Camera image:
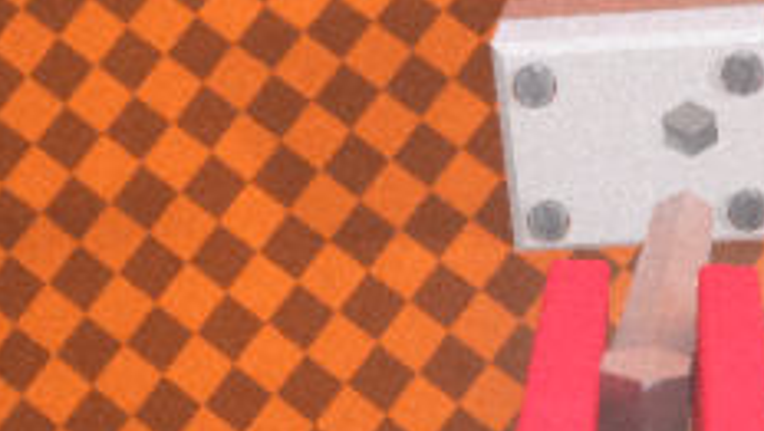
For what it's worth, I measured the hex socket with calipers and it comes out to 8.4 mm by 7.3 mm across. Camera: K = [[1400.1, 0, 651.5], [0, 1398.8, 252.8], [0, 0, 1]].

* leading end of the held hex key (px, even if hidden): (684, 220)
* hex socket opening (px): (689, 129)
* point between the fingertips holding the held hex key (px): (651, 339)
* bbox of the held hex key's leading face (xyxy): [658, 193, 709, 246]
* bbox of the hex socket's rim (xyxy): [662, 101, 717, 156]
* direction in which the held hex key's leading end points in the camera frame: [0.07, -0.27, 0.96]
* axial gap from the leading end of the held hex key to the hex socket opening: 32.0 mm
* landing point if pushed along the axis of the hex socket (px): (683, 125)
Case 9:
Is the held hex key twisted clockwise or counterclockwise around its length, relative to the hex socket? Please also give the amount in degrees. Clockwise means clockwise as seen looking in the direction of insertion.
clockwise, 6°
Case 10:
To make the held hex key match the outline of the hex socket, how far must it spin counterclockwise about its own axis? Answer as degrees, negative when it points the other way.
6
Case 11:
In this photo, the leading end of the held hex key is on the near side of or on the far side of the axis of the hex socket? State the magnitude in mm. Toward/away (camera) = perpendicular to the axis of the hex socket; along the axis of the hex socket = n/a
near side, 0.6 mm
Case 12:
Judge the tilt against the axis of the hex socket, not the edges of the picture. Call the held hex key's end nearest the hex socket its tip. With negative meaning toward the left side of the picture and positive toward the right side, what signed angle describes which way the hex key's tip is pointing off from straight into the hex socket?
+3°
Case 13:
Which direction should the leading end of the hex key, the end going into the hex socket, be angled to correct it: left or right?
left
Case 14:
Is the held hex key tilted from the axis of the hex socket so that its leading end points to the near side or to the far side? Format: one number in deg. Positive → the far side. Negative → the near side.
9
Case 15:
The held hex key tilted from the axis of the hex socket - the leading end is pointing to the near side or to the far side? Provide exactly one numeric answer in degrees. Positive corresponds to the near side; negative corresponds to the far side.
-9
